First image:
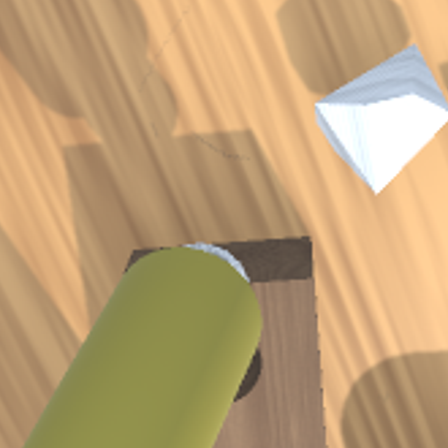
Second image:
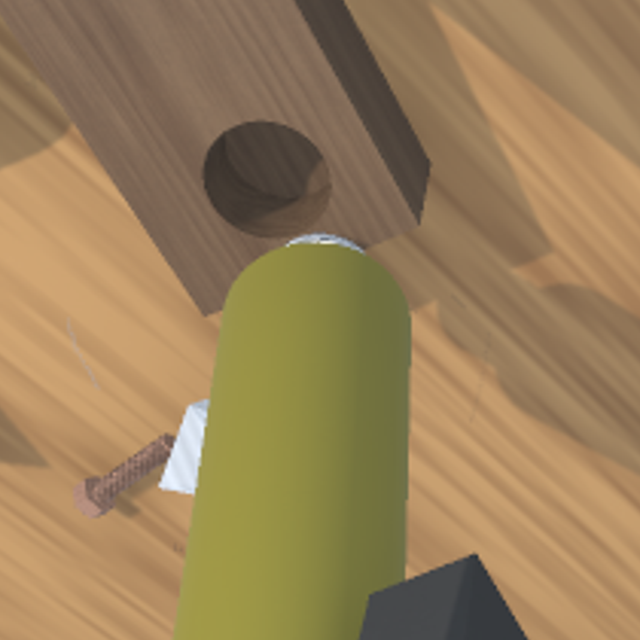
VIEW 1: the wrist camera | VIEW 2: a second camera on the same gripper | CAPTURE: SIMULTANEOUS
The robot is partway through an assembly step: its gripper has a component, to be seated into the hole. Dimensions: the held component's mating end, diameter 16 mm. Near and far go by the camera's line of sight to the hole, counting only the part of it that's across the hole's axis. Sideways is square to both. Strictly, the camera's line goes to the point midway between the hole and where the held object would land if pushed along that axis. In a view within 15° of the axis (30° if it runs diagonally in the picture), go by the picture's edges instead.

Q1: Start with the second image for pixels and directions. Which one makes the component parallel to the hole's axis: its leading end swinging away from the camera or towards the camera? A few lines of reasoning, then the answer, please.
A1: If it were straight, the component would be seen about 29° from end-on
It's seen about 24° from end-on
Its back end leans 29 - 24 = 5° towards the camera, so its leading end points away from the camera
Answer: Towards

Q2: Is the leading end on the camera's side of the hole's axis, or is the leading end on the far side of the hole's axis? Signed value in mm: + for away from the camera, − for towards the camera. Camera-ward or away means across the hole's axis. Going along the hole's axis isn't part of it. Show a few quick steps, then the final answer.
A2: The second image: leading end at [321, 284], hole at [267, 181]
The first image: leading end at [203, 285], hole at [213, 362]
Let g be the gap along the axis, d the offset away from the second image's camera, and s the offset to the right in the second image
s ≈ 11.5 mm
In the second image it looks 9.8 mm out along the axis: 0.43 g + 0.9 d - 0.07 s = 9.8
In the first image it looks -12.7 mm out along the axis: 0.43 g - 0.75 d - 0.51 s = -12.7
Solving: g = 2.5 mm, d = 10.6 mm
Answer: 10.6

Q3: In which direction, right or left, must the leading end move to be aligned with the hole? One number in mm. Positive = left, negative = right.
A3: 11.5
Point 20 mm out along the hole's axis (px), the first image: [205, 415]
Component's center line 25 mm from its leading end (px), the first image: [170, 348]
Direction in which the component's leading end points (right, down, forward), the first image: [0.14, -0.37, 0.92]
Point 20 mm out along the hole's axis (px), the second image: [237, 246]
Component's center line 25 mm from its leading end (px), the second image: [314, 367]
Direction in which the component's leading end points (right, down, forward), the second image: [-0.14, -0.43, 0.89]
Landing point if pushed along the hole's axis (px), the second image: [324, 275]
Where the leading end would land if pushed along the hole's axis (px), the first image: [204, 280]
